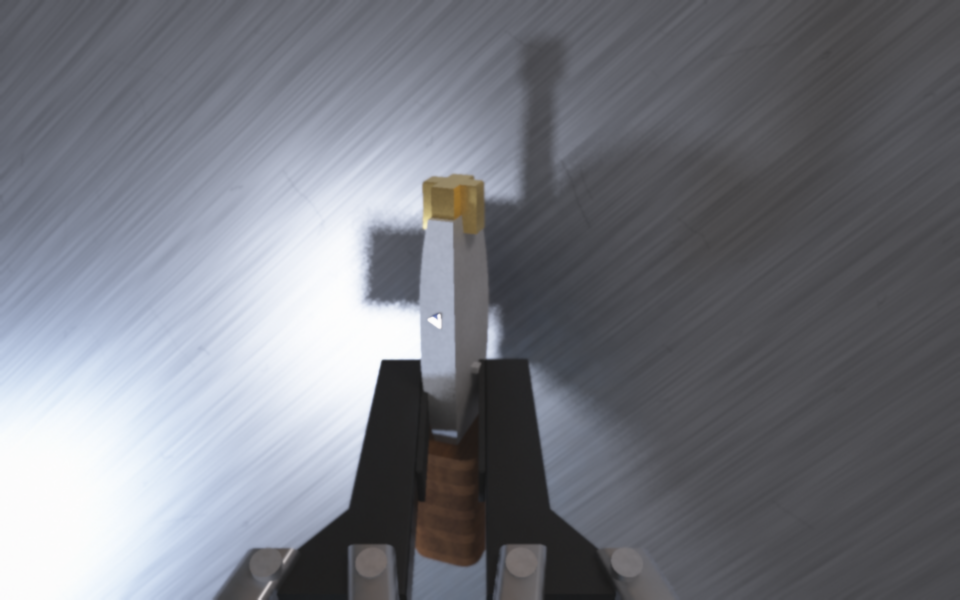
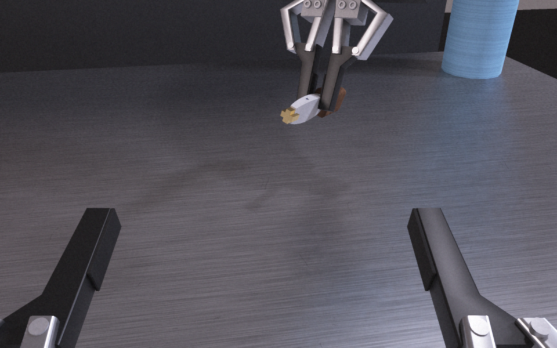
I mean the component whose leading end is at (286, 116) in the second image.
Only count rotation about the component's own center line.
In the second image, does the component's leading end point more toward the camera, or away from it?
Toward
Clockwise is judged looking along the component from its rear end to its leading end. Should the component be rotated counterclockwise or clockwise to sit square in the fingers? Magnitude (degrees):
Clockwise, 20 degrees
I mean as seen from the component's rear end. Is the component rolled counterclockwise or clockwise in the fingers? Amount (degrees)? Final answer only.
Counterclockwise, 20 degrees
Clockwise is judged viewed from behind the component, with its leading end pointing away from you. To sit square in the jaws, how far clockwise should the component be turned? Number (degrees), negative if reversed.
20
